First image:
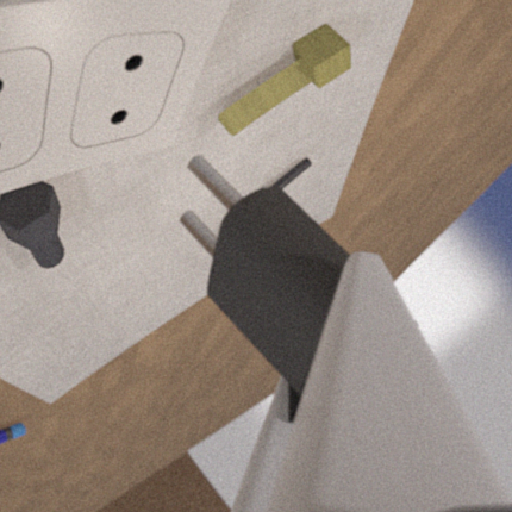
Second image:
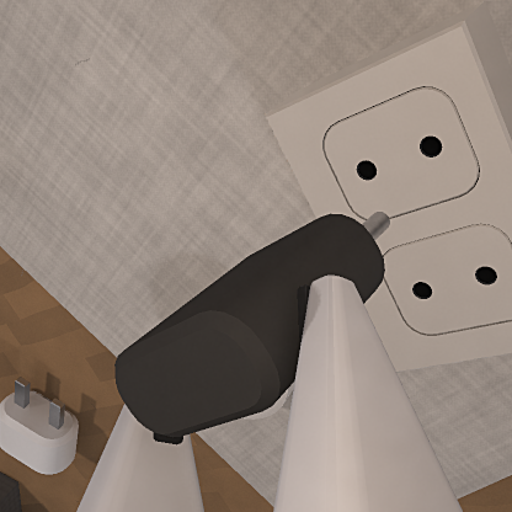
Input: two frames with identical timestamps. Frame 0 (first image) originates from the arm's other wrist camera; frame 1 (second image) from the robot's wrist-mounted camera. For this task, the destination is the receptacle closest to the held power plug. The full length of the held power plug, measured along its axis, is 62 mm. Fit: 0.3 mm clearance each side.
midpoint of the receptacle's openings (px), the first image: (125, 90)
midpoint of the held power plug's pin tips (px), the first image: (188, 189)
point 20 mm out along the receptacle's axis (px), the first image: (157, 134)
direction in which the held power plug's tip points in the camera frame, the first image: [-0.70, -0.71, 0.10]
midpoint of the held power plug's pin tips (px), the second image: (347, 237)
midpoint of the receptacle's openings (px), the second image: (397, 158)
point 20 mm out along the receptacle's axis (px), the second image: (374, 187)
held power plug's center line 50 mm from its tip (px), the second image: (223, 348)
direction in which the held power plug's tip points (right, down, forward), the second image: [0.52, -0.43, 0.74]
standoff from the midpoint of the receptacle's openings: 40.9 mm
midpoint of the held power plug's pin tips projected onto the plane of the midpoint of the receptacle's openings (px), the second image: (399, 170)
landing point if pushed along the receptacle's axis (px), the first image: (116, 89)

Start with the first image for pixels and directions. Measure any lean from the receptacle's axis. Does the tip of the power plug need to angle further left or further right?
Further right

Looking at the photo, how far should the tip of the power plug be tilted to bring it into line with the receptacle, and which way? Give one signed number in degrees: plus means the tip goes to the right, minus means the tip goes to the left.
6°

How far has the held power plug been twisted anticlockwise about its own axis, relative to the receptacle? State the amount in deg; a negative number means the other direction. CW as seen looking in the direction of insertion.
9

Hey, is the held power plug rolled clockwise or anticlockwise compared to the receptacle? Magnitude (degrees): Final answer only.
anticlockwise, 9°

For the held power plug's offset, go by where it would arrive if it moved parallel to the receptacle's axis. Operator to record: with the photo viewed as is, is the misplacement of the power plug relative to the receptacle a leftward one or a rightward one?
Leftward

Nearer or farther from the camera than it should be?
nearer

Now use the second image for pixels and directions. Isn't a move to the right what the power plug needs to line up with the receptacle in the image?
No

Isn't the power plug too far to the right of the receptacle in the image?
Yes
